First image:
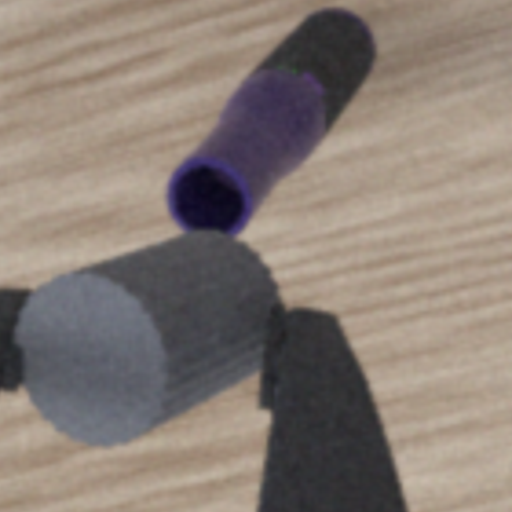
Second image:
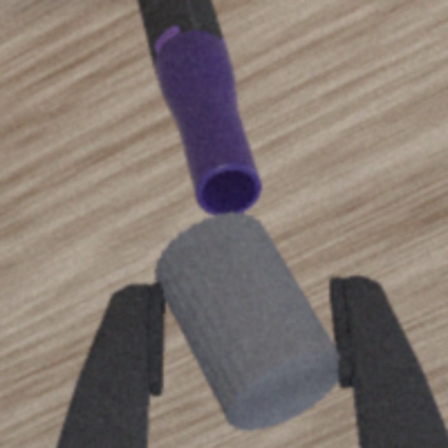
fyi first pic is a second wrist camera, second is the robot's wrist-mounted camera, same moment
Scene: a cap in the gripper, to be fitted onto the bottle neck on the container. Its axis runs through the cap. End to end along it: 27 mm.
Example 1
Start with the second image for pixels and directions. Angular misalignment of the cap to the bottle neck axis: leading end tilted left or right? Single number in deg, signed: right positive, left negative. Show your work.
Leading end at (210, 255)
20 mm back along its center line: (266, 356)
If it were straight, that would be at (235, 352)
The difference has a component of 28.7 px right
At about 6.88 px/mm, that's 28.7 / 6.88 = 4.2 mm
Its rear end leans asin(4.2 / 20) = 12° that way, so its leading end points left
Answer: -12
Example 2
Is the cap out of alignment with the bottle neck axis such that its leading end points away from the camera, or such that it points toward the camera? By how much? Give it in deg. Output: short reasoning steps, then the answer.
If it were straight, the cap would be seen about 45° from end-on
It's seen about 56° from end-on
Its rear end leans 56 - 45 = 11° away from the camera, so its leading end points toward the camera
Answer: 11° toward
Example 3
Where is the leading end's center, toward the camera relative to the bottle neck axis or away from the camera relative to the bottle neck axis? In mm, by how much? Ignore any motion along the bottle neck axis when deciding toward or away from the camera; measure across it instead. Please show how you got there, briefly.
The second image: leading end at (210, 255), bottle neck at (229, 192)
The first image: leading end at (213, 307), bottle neck at (208, 200)
Let g be the gap along the axis, d the offset away from the second image's camera, and s the offset to the right in the second image
s ≈ -5.6 mm
In the second image it looks 8.5 mm out along the axis: 0.67 g + 0.75 d + 0.02 s = 8.5
In the first image it looks 9.4 mm out along the axis: 0.43 g - 0.65 d + 0.62 s = 9.4
Solving: g = 20.1 mm, d = -6.5 mm
Answer: 6.5 mm toward
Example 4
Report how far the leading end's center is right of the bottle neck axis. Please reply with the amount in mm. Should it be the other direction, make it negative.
-5.6
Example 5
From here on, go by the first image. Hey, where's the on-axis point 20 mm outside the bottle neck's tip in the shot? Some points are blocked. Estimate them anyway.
(161, 256)
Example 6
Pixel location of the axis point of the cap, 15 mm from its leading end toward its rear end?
(148, 335)
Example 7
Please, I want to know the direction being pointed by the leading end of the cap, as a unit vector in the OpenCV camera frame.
[0.40, -0.26, 0.88]
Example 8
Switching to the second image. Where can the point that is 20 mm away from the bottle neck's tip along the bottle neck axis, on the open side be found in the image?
(252, 273)
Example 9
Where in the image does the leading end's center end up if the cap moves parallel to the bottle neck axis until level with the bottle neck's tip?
(189, 172)
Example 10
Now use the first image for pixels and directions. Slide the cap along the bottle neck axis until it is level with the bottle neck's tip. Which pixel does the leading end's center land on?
(255, 247)
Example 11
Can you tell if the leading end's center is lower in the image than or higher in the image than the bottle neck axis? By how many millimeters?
6.0 mm lower
